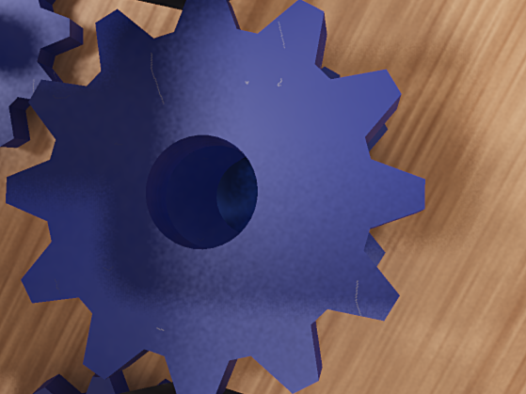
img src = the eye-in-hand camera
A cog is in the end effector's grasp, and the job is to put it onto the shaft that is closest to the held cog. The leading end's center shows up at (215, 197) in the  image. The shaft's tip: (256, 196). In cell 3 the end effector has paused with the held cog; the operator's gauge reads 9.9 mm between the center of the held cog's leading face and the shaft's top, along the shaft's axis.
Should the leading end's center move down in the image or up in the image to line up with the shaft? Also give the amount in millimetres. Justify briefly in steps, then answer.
Leading end at (215, 197), shaft at (256, 196)
Gap along the axis ≈ 9.9 mm
Pushed straight on, it lands at (221, 193)
Its miss has a component of 2.7 px up in the image
Scale that way ≈ 6.98 px/mm
Offset = 2.7 / 6.98 = 0.4 mm
Answer: 0.4 mm down

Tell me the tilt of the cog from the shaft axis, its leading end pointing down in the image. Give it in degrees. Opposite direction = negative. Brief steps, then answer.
Leading end at (215, 197)
10 mm back along its center line: (198, 191)
If it were straight, that would be at (207, 200)
The difference has a component of 9.7 px up in the image
At about 8.69 px/mm, that's 9.7 / 8.69 = 1.1 mm
Its rear end leans asin(1.1 / 10) = 6° that way, so its leading end points down in the image
Answer: 6

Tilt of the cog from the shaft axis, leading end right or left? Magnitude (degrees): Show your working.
Leading end at (215, 197)
10 mm back along its center line: (198, 191)
If it were straight, that would be at (207, 200)
The difference has a component of 9.4 px left
At about 8.65 px/mm, that's 9.4 / 8.65 = 1.1 mm
Its rear end leans asin(1.1 / 10) = 6° that way, so its leading end points right
Answer: 6° right

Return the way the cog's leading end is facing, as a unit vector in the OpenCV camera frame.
[0.23, 0.07, 0.97]

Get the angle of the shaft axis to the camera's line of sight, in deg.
3

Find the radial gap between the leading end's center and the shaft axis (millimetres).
5.0
